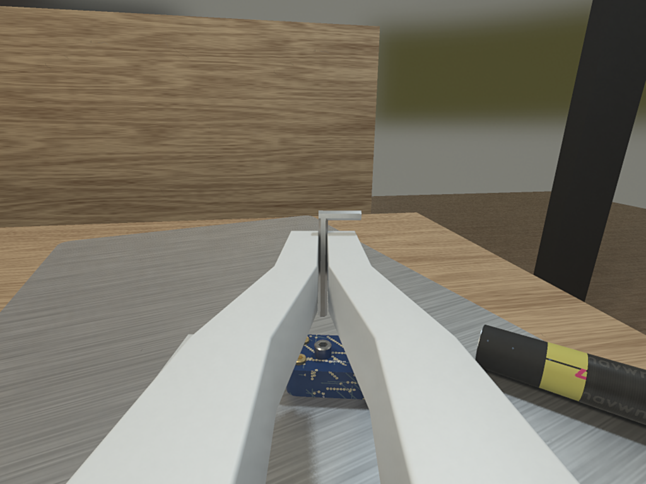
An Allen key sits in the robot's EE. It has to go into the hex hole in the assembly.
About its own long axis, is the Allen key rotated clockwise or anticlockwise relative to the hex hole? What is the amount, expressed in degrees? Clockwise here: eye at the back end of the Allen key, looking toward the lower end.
Can't tell exactly from this view: somewhere between 16° clockwise and 31° anticlockwise. A closer look or another angle would help.
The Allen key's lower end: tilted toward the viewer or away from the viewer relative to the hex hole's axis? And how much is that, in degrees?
toward, 6°
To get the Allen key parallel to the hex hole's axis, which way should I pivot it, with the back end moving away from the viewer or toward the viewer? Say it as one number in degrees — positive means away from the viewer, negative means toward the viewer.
-6
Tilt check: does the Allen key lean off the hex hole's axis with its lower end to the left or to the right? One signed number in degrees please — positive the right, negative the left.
0
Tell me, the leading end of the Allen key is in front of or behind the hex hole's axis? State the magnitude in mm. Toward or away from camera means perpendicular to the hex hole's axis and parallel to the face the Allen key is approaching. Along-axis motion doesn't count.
in front, 4 mm
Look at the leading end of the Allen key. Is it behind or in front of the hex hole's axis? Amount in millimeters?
in front, 4 mm
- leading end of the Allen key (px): (322, 315)
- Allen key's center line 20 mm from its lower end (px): (322, 263)
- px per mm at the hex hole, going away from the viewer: 1.5
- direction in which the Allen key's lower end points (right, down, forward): [-0.01, 0.98, 0.21]
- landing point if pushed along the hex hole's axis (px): (322, 350)
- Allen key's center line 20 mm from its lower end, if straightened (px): (322, 265)
